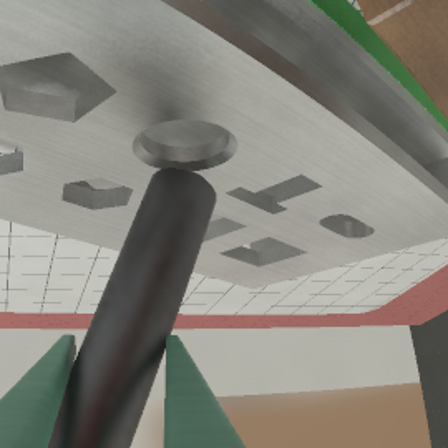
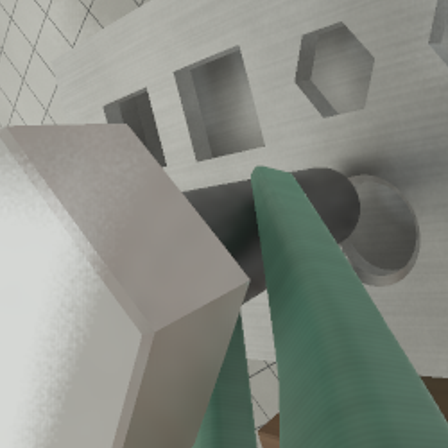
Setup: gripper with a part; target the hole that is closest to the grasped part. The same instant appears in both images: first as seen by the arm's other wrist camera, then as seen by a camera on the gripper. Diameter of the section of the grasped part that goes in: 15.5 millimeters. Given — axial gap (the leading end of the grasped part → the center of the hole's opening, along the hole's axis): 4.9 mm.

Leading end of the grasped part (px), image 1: (184, 186)
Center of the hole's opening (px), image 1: (185, 147)
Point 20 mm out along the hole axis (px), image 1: (186, 234)
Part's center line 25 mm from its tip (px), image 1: (149, 280)
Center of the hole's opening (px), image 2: (369, 231)
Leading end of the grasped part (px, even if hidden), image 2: (323, 206)
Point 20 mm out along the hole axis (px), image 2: (309, 260)
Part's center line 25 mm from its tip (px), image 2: (280, 223)
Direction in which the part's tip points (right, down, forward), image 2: [0.51, -0.20, 0.84]
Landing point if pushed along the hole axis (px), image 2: (337, 201)
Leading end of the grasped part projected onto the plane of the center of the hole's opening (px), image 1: (184, 167)
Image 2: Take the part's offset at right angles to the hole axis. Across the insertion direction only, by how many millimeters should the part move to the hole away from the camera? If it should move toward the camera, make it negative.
-4.5 mm
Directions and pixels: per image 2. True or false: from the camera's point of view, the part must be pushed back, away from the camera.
False
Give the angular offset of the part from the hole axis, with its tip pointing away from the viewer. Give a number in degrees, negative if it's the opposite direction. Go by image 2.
21
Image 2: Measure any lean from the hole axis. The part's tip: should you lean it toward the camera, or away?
toward
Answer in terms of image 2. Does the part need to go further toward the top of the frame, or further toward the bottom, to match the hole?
Further toward the bottom
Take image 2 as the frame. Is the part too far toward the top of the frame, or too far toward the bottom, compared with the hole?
Too far toward the top
